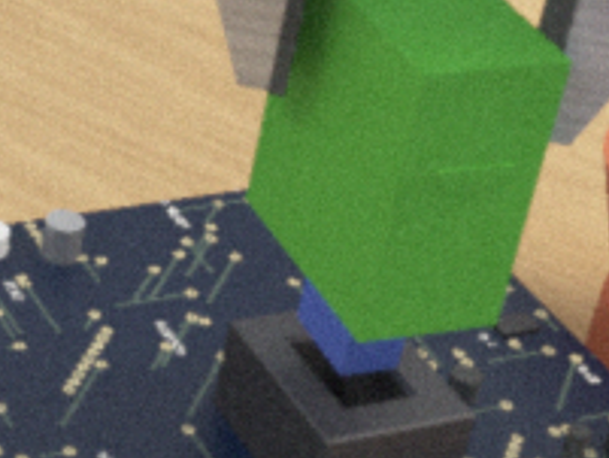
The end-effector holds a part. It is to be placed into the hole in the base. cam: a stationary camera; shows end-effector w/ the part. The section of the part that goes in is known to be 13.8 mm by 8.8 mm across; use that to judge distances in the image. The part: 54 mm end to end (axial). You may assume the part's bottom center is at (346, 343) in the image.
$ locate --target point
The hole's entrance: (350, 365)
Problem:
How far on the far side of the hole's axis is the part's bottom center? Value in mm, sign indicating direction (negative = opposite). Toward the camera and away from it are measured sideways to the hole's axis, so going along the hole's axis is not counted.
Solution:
-1

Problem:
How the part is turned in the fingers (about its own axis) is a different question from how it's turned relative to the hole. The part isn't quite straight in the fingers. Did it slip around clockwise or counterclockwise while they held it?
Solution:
It slipped around counterclockwise, 31 degrees.

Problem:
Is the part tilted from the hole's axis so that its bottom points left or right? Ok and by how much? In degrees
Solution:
0°
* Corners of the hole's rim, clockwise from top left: (290, 339), (355, 328), (412, 393), (345, 405)
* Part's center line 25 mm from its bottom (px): (382, 194)
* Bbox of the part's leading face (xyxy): [299, 313, 394, 375]
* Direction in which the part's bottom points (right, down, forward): [-0.09, 0.82, 0.56]
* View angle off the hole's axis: 55°
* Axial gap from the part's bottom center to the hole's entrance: 4 mm
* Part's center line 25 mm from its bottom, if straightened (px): (382, 194)
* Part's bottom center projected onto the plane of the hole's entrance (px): (340, 366)
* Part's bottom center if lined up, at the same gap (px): (356, 342)
